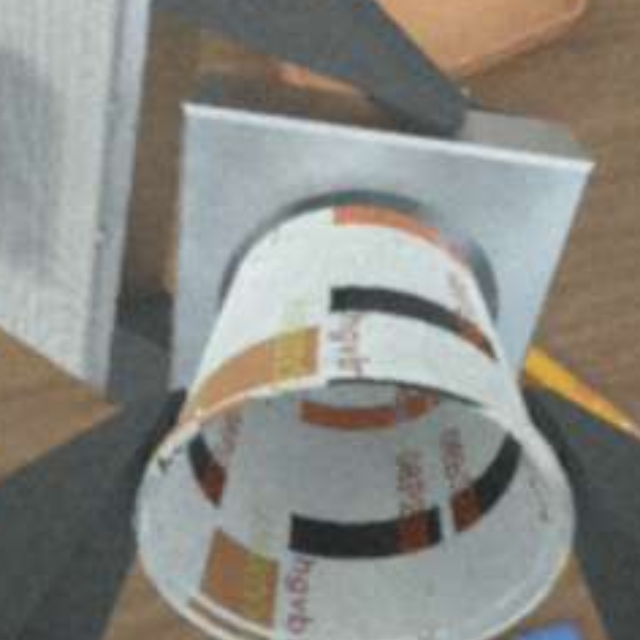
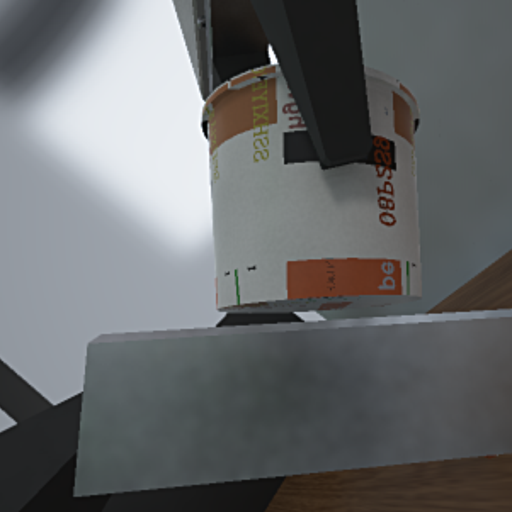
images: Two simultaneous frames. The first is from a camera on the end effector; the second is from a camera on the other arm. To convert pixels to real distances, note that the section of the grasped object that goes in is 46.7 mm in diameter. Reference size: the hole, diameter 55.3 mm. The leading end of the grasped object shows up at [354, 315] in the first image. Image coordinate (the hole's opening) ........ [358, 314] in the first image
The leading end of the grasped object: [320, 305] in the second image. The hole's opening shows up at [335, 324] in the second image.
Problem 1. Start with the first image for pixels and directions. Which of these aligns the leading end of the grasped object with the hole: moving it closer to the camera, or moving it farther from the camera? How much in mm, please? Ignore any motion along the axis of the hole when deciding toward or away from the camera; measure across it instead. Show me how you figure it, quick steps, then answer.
The first image: leading end at [354, 315], hole at [358, 314]
The second image: leading end at [320, 305], hole at [335, 324]
Let g be the gap along the axis, d the offset away from the first image's camera, and s the offset to the right in the first image
s ≈ -0.8 mm
In the first image it looks 0.1 mm out along the axis: 0.61 g + 0.79 d = 0.1
In the second image it looks 4.5 mm out along the axis: 1.0 g - 0.01 d - 0.02 s = 4.5
Solving: g = 4.5 mm, d = -3.3 mm
=> Farther, 3.3 mm

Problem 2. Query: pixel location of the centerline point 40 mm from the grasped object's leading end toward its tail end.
[354, 500]

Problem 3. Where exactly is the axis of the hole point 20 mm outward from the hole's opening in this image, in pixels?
[359, 388]

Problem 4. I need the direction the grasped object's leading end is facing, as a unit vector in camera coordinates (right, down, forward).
[0.00, -0.45, 0.89]

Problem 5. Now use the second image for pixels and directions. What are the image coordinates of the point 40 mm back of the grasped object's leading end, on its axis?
[313, 148]

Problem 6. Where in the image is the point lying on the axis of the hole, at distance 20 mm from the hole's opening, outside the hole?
[330, 241]

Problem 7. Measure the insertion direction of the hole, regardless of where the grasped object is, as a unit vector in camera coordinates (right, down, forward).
[0.06, 0.96, -0.26]

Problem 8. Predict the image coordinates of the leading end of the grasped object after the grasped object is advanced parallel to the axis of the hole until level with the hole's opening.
[322, 325]

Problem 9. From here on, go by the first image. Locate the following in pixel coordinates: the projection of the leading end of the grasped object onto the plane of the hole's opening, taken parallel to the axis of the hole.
[354, 300]
